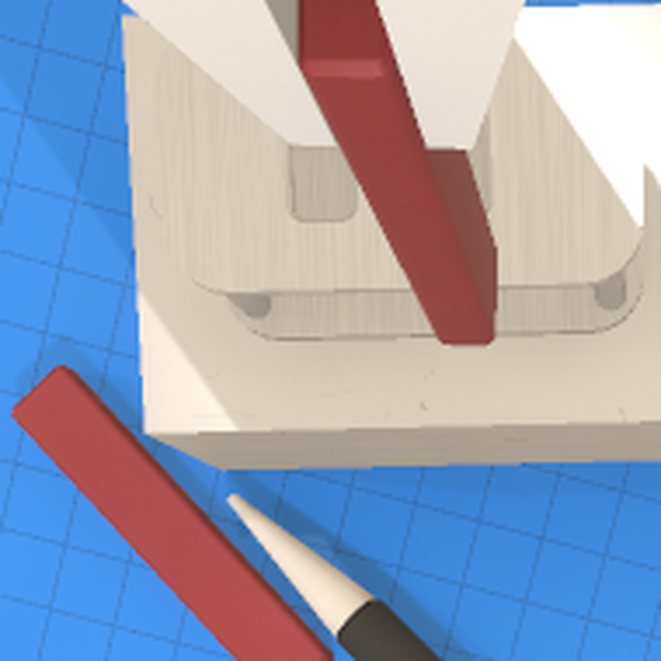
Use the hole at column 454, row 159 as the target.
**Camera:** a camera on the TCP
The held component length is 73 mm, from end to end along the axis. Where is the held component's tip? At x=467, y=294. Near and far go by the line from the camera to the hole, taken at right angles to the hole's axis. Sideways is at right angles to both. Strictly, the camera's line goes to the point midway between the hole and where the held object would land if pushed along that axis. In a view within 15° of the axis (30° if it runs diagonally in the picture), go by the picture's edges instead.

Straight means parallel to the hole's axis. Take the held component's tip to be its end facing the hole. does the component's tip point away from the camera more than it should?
no

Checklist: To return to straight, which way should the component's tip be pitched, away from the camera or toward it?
The tip should be pitched 4° away from the camera.

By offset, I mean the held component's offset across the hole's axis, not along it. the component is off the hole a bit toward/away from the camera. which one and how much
toward, 21 mm

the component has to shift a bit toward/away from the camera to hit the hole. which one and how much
away, 21 mm
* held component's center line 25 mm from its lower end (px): x=437, y=220
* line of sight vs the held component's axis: 20°
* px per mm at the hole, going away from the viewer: 7.4
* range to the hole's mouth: 21.9 cm
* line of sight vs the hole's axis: 21°
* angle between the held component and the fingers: 2°
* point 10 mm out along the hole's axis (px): x=444, y=132
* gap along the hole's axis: 1.3 cm
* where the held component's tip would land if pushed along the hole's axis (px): x=478, y=318
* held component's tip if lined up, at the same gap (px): x=441, y=124
